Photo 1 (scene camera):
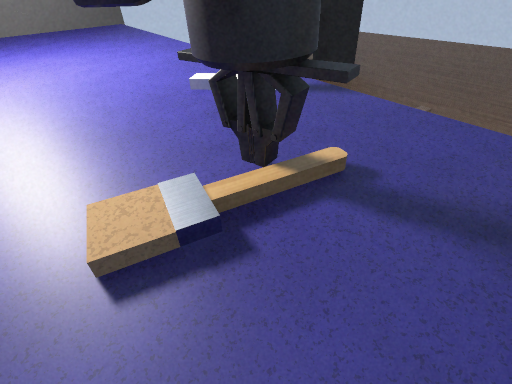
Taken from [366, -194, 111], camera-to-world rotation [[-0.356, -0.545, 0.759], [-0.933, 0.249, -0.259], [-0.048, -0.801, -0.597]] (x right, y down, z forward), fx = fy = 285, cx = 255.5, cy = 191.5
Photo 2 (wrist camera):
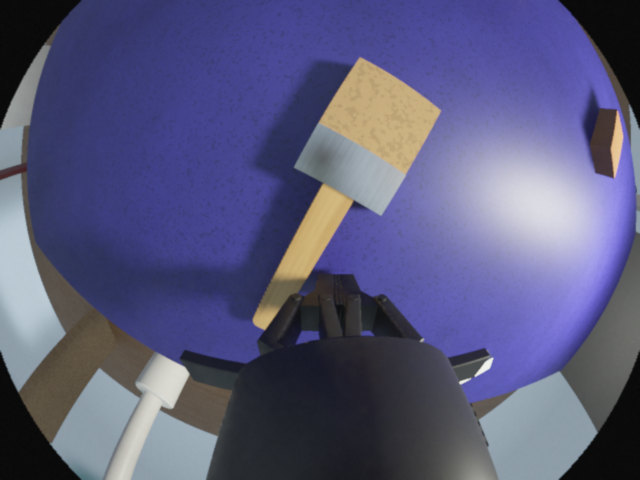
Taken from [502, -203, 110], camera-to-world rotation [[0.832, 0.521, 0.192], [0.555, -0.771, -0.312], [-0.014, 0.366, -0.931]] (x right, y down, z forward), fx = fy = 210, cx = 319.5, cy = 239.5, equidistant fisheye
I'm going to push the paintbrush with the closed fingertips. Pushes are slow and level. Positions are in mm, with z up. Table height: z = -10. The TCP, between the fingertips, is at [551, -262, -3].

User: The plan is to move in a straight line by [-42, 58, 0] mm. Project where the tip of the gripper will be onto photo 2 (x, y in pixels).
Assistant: [334, 169]

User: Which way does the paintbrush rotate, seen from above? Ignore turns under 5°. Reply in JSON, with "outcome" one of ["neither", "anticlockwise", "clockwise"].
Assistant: {"outcome": "clockwise"}

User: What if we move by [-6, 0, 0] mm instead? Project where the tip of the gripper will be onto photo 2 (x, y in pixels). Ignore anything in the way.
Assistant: [328, 281]
